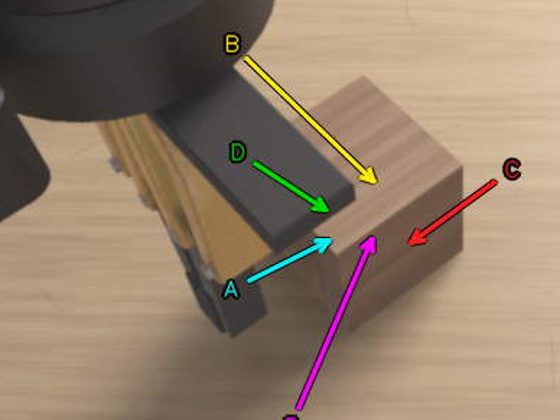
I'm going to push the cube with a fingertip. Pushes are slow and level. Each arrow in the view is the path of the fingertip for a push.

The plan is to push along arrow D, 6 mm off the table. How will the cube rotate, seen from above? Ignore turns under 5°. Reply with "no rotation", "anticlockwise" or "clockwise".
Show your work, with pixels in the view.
The push goes from (255, 163) to (325, 209).
In the view, it goes mostly right.
The center of mass is at (357, 204). Projected to the push's height, it's at (362, 234).
The push's line passes through the center of mass.
Pushing right, through the center of mass, slides it with almost no turn.
Answer: no rotation
